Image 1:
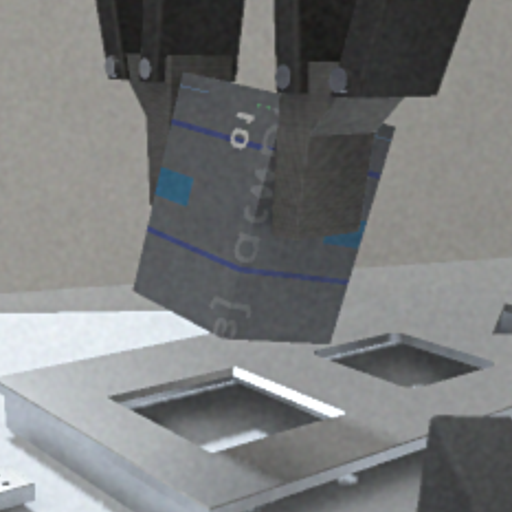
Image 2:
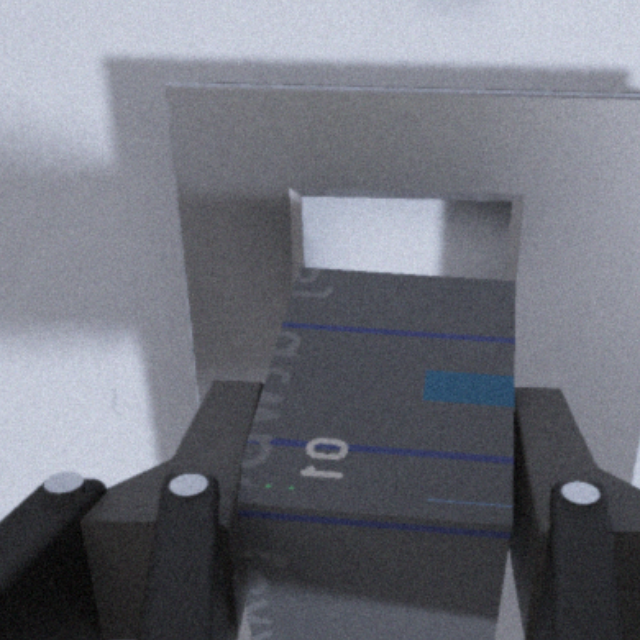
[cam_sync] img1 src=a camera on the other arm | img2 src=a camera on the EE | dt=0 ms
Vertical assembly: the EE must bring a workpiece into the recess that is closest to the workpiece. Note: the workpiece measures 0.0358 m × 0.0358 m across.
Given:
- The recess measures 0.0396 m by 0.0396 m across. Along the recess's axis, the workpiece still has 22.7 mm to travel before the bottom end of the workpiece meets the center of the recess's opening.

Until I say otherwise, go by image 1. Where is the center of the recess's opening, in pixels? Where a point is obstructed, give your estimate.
x=224, y=404
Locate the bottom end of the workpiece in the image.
x=230, y=317
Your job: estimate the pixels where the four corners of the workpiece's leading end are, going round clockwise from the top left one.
x=132, y=291, x=237, y=300, x=330, y=344, x=222, y=339
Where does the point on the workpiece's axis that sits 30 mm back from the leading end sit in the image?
x=262, y=197
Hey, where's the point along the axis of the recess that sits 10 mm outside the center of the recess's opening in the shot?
x=225, y=367
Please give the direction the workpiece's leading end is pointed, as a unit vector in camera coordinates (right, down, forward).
[-0.24, 0.92, 0.31]
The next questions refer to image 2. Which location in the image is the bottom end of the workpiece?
x=404, y=357
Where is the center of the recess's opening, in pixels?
x=404, y=299
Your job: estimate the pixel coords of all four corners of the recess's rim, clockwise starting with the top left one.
x=300, y=199, x=513, y=204, x=496, y=389, x=306, y=385
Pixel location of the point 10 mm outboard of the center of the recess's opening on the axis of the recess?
x=404, y=321
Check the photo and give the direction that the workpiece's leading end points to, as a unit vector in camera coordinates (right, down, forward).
[0.10, -0.70, 0.71]
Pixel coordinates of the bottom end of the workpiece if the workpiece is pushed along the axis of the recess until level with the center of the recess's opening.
x=404, y=304
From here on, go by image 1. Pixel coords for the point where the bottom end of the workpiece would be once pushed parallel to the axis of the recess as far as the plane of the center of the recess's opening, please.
x=227, y=403
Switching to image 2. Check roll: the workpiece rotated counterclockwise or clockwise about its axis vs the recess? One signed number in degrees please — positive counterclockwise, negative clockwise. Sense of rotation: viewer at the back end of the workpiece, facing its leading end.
0.0
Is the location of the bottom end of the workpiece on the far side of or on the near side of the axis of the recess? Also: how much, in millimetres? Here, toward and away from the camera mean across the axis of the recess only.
Far side, 1.1 mm
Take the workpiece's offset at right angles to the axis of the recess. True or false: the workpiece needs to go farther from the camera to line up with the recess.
False
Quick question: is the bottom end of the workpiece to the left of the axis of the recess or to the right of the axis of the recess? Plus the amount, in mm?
0.0 mm
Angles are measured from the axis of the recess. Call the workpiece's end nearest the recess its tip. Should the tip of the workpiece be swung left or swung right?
It should be swung left.
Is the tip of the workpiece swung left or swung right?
It's swung right.
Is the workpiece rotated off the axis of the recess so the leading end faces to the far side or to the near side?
Near side
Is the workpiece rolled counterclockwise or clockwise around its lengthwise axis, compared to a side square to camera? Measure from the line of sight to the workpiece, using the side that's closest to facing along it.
Counterclockwise
